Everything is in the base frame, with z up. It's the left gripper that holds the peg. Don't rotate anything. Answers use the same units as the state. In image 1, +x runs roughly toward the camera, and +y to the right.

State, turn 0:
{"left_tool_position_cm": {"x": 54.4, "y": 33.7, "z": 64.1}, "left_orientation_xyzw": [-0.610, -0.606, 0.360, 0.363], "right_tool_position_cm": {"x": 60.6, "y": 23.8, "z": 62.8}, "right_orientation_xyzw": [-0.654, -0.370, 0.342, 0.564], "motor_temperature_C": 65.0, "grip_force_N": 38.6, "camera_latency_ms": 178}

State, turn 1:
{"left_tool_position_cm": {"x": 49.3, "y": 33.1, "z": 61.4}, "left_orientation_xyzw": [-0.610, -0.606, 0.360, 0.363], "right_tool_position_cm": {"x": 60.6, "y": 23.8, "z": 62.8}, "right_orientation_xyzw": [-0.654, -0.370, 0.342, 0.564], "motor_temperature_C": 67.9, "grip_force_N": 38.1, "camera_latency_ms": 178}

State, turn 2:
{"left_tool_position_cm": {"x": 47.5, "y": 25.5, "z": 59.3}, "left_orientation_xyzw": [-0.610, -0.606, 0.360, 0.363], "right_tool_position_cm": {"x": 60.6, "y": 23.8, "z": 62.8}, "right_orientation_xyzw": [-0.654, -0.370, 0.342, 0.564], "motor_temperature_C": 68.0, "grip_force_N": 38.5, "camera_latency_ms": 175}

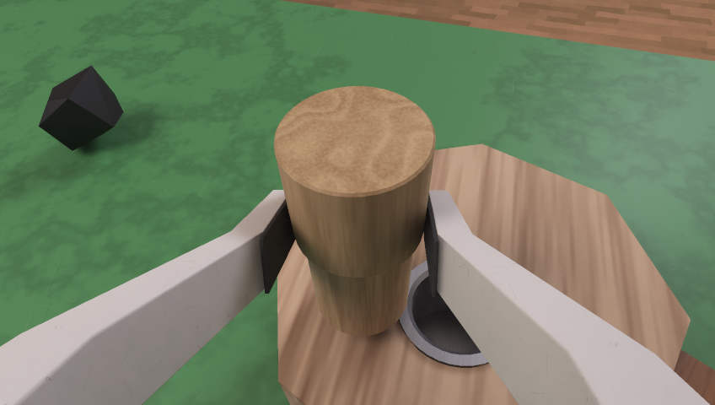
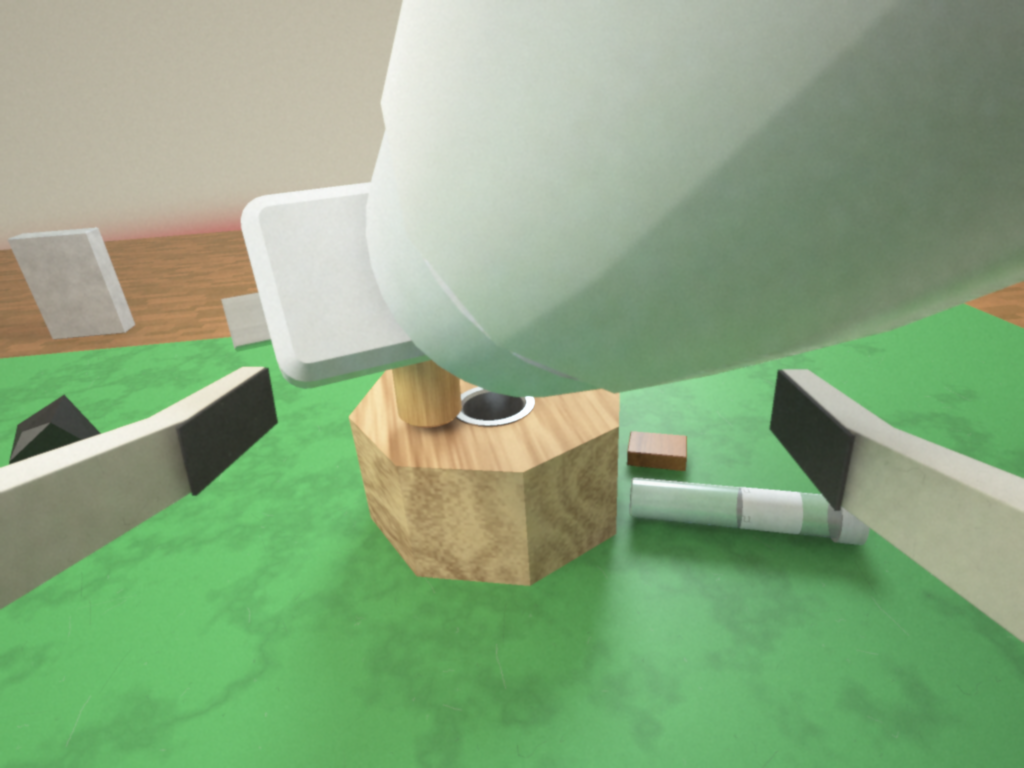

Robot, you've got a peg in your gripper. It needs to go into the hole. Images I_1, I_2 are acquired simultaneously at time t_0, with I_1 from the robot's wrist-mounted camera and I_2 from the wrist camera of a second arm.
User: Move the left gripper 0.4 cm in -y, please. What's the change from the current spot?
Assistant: {"x": 0.0, "y": -0.4, "z": 0.0}
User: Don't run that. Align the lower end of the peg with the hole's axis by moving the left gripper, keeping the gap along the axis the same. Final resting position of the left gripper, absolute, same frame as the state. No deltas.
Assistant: {"x": 47.6, "y": 28.4, "z": 59.3}
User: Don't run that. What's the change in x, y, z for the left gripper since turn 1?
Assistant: {"x": -1.8, "y": -7.6, "z": -2.1}
